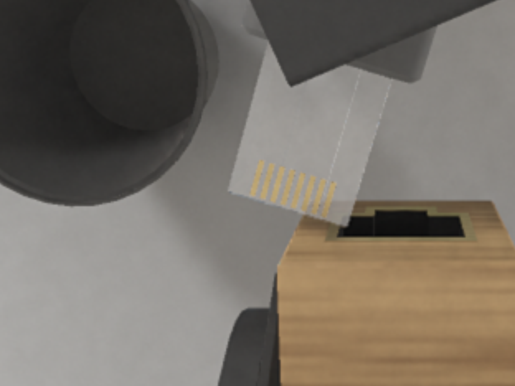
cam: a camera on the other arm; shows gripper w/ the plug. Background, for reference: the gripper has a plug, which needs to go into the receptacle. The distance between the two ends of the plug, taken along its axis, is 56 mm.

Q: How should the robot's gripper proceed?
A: Tilt the plug's tail end 17° to the left, pivoting on its tip. Move the plug 10.7 mm to the right. Then slide it straight in.
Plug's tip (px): [292, 202]
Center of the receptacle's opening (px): [401, 226]
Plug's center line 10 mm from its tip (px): [320, 106]
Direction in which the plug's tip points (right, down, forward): [-0.29, 0.94, 0.17]
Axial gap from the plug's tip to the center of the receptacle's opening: 2.6 mm
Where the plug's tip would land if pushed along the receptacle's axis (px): [293, 227]
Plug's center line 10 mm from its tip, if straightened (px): [289, 101]
